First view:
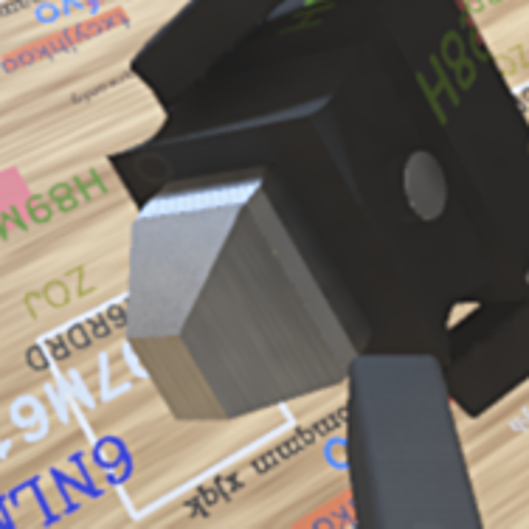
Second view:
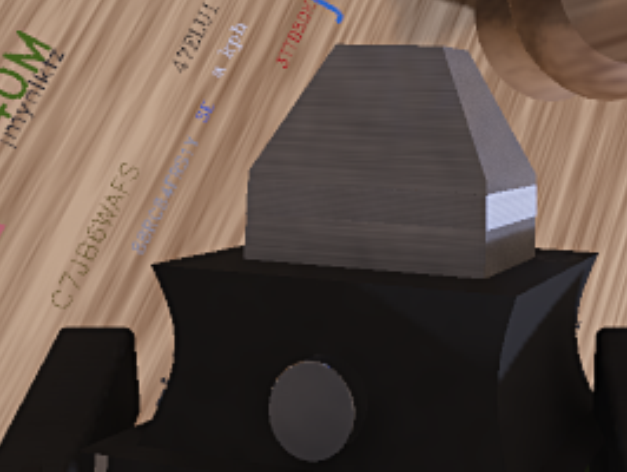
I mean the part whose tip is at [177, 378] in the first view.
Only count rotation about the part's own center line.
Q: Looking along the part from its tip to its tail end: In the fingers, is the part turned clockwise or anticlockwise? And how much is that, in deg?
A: Clockwise, 19°

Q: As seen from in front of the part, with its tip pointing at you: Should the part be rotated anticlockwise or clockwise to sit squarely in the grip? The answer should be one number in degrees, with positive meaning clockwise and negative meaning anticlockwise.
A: -19

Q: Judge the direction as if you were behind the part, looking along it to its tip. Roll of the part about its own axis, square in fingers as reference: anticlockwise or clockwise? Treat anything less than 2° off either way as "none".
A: Anticlockwise

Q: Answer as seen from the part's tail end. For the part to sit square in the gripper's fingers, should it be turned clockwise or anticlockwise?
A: Clockwise

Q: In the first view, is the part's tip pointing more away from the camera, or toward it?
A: Toward
